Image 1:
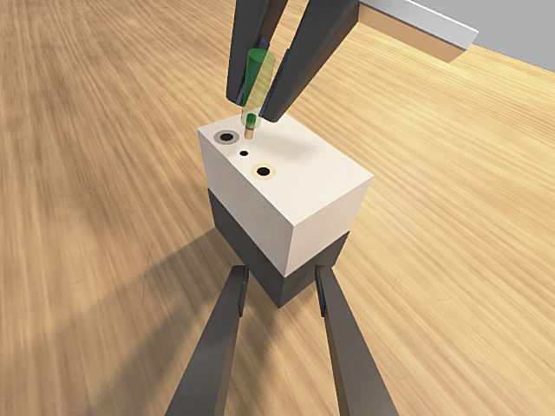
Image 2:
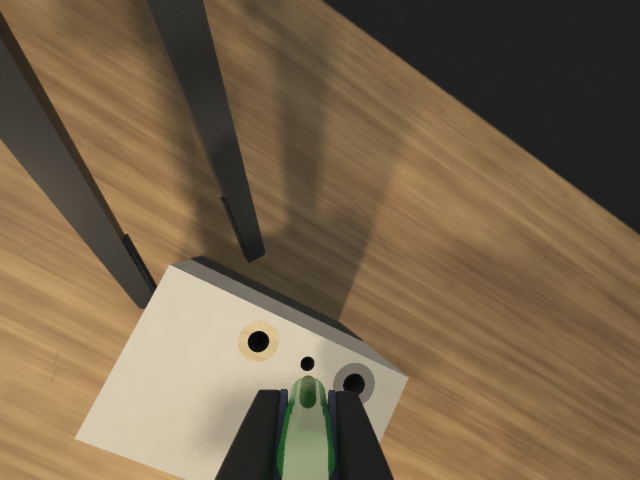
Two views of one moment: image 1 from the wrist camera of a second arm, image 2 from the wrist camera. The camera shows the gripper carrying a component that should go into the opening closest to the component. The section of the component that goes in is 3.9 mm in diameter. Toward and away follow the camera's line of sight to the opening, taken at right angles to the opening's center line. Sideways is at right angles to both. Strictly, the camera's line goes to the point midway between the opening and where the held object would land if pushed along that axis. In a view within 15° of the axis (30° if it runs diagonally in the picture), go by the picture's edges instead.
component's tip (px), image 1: [248, 136]
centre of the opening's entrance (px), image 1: [243, 153]
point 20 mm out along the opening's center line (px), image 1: [242, 114]
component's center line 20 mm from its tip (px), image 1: [255, 96]
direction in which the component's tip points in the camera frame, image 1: [-0.23, 0.57, 0.78]
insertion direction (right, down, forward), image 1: [-0.07, 0.66, 0.75]
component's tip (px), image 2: [308, 382]
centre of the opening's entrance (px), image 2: [307, 363]
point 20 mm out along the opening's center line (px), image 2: [322, 390]
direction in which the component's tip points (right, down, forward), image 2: [-0.02, 0.04, 1.00]
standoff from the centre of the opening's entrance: 8 mm
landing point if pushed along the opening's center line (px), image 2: [303, 372]
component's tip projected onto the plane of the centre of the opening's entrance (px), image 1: [248, 151]
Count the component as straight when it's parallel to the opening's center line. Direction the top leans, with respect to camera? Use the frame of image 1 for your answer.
Toward the camera.
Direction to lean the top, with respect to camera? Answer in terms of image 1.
Away from the camera.
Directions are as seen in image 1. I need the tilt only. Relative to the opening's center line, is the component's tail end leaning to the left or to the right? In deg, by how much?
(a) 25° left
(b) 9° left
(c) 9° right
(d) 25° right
c
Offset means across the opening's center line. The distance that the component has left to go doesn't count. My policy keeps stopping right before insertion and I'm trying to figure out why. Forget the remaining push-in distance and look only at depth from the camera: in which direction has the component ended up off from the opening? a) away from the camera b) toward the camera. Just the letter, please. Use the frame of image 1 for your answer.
a
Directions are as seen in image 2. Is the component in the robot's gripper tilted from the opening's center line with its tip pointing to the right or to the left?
right
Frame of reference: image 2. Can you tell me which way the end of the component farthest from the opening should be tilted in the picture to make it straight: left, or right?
Right
